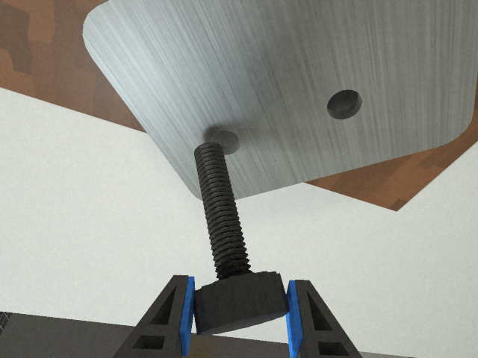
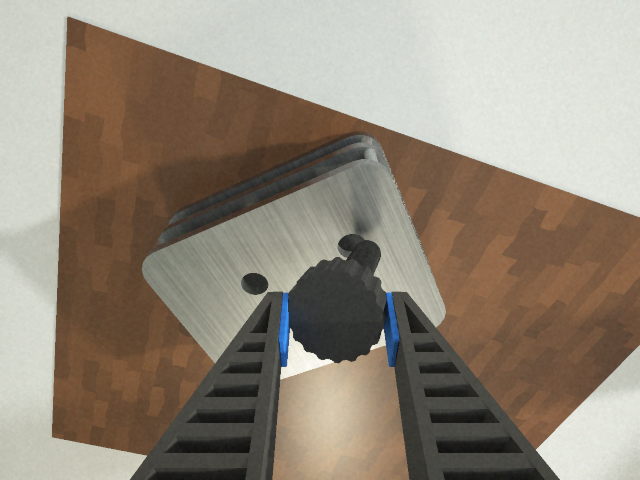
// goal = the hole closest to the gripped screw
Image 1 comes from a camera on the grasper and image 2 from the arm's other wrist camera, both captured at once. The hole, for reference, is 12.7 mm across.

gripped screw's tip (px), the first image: [208, 150]
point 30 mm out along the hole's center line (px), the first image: [220, 196]
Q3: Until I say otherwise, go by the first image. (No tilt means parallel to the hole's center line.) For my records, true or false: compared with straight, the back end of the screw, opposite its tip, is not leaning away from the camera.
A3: False
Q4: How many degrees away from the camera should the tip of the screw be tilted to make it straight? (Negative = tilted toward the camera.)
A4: 14.7°
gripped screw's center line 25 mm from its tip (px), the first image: [219, 206]
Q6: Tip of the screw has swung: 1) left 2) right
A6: 1
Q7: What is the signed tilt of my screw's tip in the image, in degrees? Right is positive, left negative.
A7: -15.9°
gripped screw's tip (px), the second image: [367, 252]
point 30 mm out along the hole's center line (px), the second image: [356, 289]
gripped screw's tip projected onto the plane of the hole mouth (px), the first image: [209, 142]
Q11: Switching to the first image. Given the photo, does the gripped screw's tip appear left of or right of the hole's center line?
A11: left
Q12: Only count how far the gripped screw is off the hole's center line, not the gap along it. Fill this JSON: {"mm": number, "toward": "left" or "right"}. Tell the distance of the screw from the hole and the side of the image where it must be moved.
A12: {"mm": 6.3, "toward": "right"}
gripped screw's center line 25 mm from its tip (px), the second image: [357, 271]
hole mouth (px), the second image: [352, 246]
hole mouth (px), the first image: [224, 143]
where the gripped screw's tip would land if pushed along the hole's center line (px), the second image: [366, 246]
